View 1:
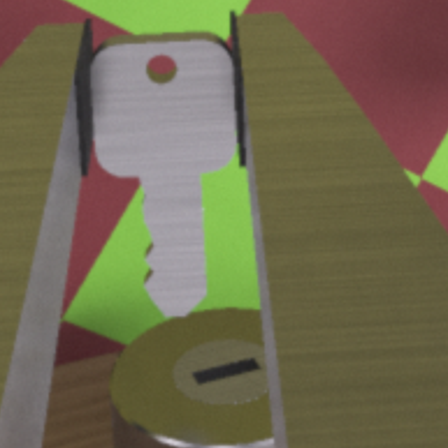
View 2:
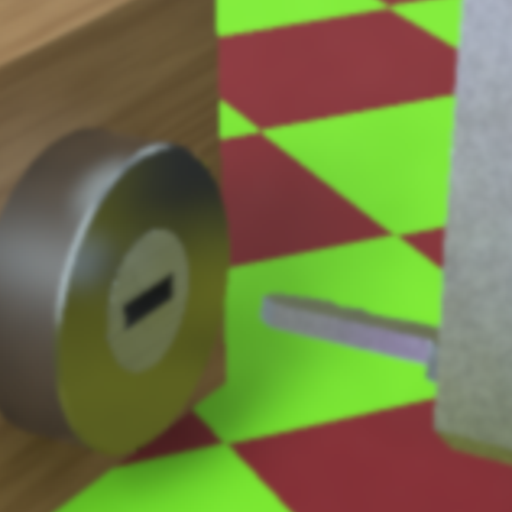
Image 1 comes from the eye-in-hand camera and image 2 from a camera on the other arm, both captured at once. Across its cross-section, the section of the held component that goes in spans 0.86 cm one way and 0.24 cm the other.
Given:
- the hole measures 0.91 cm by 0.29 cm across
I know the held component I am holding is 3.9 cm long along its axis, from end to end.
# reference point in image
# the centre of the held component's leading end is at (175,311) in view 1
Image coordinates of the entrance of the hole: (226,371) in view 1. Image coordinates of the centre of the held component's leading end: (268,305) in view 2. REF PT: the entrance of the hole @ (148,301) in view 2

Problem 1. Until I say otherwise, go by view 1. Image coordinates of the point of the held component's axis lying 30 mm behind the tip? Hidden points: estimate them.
(163,102)
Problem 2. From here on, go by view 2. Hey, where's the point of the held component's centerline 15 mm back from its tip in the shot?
(402,337)
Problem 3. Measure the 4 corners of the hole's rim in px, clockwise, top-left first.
(123,304), (172,271), (173,297), (124,331)
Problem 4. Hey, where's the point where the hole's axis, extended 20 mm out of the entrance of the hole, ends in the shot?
(323,343)
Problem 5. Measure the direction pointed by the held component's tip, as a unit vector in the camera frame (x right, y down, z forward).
[-0.83, -0.20, 0.53]
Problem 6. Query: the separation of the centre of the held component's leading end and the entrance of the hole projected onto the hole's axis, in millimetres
10.0 mm
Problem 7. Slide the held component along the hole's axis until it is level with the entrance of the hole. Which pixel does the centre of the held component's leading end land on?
(183,285)
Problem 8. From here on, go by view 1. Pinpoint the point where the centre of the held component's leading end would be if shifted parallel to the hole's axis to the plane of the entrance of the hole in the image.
(179,378)
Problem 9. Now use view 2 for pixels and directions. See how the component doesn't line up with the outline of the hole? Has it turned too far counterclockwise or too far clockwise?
clockwise
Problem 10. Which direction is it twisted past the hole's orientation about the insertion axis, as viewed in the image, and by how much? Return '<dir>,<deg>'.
clockwise,17.4
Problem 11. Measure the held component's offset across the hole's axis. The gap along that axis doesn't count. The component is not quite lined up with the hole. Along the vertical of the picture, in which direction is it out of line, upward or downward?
Upward
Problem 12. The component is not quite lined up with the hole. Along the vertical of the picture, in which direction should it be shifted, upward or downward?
Downward
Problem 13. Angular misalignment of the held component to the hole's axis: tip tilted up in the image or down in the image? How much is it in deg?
0.0 degrees
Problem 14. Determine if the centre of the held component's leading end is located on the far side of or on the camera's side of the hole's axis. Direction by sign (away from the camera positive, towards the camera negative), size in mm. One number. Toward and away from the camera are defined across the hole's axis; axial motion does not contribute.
6.0
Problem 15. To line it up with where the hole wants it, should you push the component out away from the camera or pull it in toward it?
Pull in
